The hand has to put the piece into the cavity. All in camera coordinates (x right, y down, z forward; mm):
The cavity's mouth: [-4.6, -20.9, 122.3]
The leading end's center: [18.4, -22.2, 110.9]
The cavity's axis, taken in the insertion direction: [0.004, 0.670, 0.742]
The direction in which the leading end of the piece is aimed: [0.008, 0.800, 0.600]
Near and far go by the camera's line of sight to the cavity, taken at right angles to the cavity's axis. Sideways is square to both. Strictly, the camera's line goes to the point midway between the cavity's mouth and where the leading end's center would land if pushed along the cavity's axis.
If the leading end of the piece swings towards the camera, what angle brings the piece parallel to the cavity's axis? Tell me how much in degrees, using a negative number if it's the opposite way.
-11

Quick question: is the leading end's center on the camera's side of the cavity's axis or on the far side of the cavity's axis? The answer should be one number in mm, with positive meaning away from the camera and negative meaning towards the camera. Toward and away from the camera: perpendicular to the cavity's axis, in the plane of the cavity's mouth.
-5.0

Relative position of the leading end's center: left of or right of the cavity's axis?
Right
